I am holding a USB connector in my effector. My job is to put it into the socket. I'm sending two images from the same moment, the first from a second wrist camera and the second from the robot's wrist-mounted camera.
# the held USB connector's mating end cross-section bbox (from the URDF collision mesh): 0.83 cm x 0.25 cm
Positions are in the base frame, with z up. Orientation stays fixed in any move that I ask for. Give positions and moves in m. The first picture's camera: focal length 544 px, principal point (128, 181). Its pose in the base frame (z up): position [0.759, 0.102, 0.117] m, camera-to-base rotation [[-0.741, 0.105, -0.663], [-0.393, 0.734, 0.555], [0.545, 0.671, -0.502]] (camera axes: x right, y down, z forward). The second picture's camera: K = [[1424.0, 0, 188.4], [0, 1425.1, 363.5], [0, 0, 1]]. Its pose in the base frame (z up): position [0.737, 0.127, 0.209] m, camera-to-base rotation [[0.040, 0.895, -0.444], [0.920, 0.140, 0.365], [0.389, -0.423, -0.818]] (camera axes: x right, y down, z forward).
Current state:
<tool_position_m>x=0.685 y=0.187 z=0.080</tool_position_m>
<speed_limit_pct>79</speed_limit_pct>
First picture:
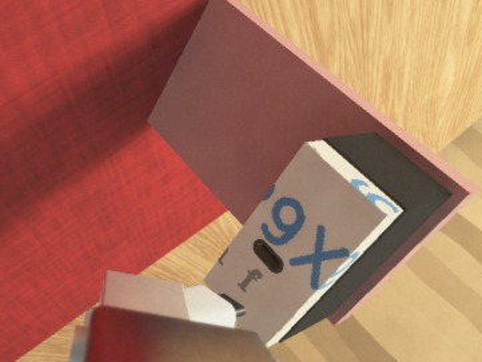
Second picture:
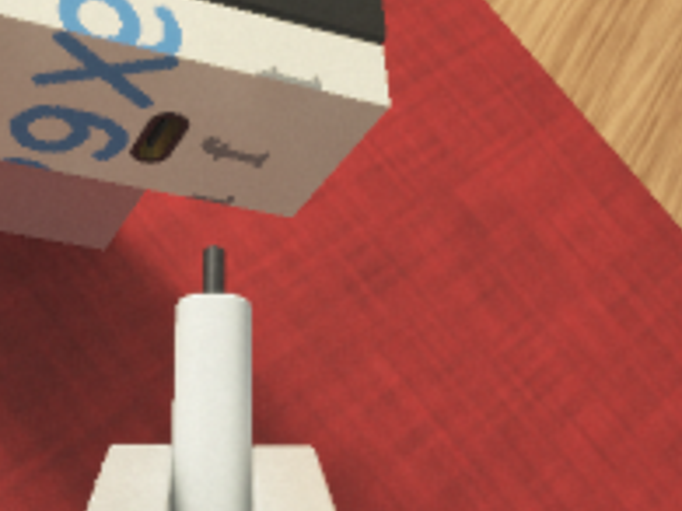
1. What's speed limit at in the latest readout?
79%
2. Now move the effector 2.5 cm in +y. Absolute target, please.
x=0.685 y=0.212 z=0.080
